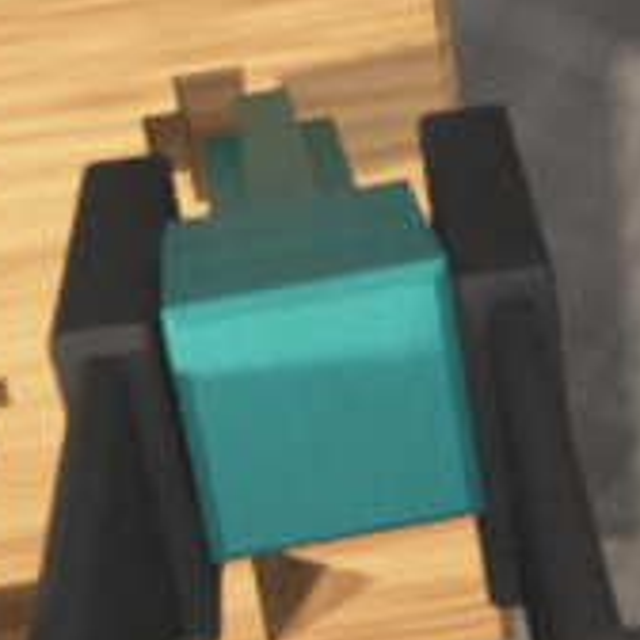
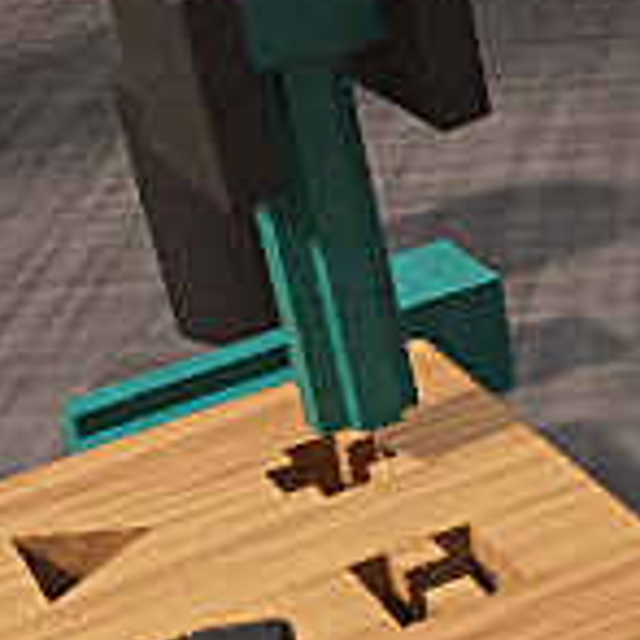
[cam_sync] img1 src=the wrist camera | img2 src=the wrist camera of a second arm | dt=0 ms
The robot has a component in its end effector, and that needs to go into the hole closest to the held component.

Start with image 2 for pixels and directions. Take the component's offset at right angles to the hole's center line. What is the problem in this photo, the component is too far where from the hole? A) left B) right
B
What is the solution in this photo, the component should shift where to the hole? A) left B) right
A
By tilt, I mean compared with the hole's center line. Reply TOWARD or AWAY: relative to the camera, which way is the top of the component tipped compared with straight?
AWAY
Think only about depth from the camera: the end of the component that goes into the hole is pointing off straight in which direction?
Toward the camera
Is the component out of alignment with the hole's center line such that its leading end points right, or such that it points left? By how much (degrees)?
right, 3 degrees
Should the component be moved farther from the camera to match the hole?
No
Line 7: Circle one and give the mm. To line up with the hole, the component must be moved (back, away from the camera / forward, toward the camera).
Forward, toward the camera, 1.2 mm
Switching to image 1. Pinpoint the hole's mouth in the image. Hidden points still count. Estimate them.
[218, 135]
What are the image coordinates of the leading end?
[272, 152]
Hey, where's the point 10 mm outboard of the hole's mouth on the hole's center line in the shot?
[223, 182]
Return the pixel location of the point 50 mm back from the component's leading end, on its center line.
[312, 347]
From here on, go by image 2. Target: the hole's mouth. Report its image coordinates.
[329, 464]
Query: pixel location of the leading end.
[363, 417]
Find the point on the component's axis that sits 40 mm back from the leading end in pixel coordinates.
[289, 83]
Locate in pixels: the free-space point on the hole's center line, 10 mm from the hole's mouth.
[316, 388]
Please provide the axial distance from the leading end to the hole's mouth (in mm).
4.7 mm
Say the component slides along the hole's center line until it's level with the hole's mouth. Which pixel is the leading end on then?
[369, 452]
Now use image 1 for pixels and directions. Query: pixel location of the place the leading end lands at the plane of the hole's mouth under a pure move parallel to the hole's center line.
[268, 131]
